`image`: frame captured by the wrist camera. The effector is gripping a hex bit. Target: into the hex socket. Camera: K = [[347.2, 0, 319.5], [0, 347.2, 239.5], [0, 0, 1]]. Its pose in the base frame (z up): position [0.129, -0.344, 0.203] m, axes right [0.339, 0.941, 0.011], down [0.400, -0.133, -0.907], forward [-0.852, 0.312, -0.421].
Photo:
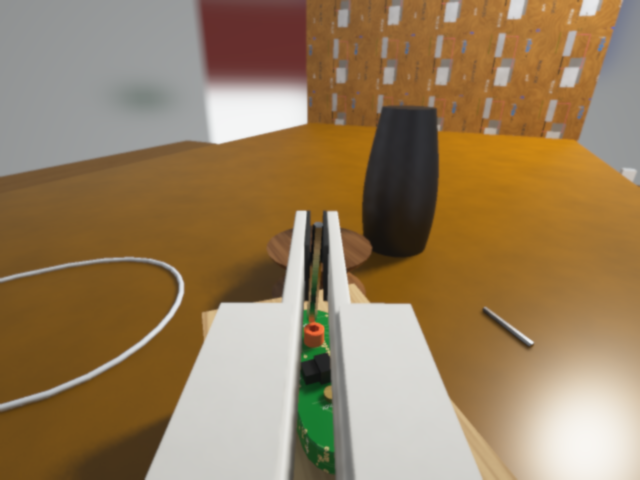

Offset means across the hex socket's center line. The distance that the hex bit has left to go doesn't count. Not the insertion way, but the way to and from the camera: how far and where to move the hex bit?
3.0 mm closer to the camera
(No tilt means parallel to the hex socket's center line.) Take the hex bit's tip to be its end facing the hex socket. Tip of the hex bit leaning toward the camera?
No
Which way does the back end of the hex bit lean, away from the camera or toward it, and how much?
Toward the camera, 5 degrees.
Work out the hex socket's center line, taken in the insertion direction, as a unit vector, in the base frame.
[0.00, 0.00, -1.00]
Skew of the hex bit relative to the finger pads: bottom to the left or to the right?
left
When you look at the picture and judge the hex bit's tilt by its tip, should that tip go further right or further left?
The tip should go further right.
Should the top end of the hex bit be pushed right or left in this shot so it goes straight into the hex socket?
Left.
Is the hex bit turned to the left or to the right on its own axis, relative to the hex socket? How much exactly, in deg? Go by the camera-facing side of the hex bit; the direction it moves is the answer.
Can't tell exactly from this view: somewhere between 37° left and 4° left. A closer look or another angle would help.
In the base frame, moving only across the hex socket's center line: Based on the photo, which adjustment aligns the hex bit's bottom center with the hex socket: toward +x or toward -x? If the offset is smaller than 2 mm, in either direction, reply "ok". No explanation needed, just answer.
+x
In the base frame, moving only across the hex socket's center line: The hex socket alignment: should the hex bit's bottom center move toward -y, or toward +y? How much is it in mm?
-y, 0.1 mm
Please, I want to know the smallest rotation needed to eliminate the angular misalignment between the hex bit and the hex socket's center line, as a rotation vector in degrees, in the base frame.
[1, -6, 0]
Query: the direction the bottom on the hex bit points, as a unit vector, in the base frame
[-0.11, -0.02, -0.99]
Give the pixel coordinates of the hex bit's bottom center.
(311, 319)
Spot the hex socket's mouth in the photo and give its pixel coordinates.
(313, 328)
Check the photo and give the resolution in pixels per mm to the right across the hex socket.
2.6
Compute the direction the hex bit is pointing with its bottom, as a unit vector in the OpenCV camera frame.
[-0.07, 0.86, 0.50]
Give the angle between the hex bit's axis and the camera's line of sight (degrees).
47°
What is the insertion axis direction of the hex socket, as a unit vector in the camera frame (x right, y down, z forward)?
[-0.01, 0.91, 0.42]
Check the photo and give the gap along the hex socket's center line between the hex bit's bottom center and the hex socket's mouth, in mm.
1.8 mm
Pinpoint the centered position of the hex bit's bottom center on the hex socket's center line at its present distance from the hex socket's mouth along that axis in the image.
(313, 324)
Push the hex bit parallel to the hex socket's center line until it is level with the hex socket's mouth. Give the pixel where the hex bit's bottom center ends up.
(311, 323)
